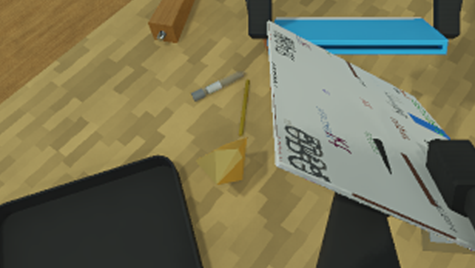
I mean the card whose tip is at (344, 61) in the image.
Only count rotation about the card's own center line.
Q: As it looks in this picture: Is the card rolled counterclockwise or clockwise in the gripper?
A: clockwise

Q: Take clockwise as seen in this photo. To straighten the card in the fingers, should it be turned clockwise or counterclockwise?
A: counterclockwise
